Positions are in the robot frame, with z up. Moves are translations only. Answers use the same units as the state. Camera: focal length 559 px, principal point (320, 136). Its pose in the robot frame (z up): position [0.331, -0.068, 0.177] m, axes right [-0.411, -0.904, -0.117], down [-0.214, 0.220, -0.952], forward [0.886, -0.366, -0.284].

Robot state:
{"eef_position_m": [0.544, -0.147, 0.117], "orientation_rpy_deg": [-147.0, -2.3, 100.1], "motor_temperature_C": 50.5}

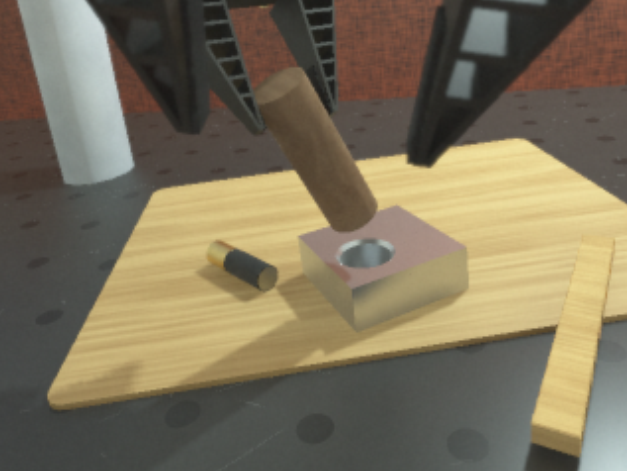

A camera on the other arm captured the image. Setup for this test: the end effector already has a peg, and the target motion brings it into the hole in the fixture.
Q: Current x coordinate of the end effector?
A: 0.544 m
